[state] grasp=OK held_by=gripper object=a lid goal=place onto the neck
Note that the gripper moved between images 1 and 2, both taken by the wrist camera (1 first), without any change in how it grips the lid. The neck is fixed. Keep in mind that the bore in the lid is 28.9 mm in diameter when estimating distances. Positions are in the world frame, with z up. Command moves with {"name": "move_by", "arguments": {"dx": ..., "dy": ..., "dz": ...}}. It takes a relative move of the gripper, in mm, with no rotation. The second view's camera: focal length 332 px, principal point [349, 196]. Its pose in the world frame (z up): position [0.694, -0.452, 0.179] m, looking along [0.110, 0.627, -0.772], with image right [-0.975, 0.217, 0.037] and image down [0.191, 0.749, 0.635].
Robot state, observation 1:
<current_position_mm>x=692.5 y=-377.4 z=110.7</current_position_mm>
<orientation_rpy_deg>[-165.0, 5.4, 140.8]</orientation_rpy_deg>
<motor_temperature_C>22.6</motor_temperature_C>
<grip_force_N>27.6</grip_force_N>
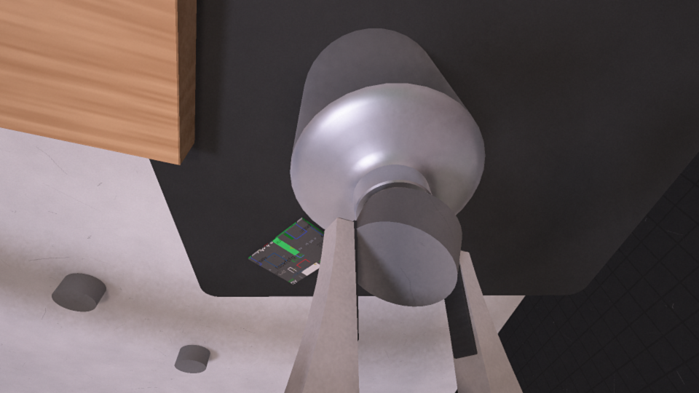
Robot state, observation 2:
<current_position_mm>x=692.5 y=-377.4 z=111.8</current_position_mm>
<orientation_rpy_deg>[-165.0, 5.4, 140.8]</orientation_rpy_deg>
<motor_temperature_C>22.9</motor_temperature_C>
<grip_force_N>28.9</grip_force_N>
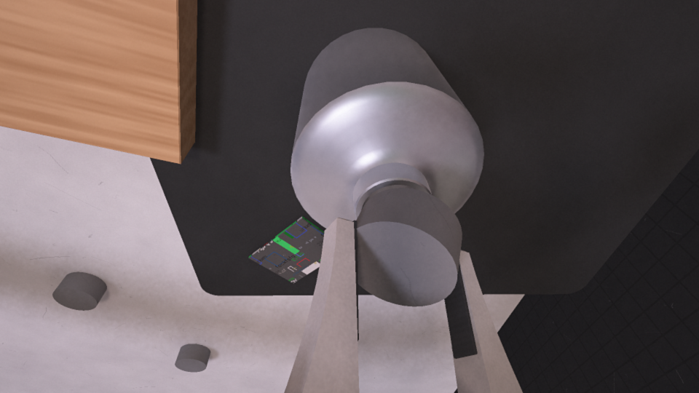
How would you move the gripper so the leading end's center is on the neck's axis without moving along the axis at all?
{"name": "move_by", "arguments": {"dx": 3.0, "dy": 3.8, "dz": 0.0}}

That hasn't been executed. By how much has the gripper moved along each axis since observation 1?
x=0.0 y=0.0 z=1.1
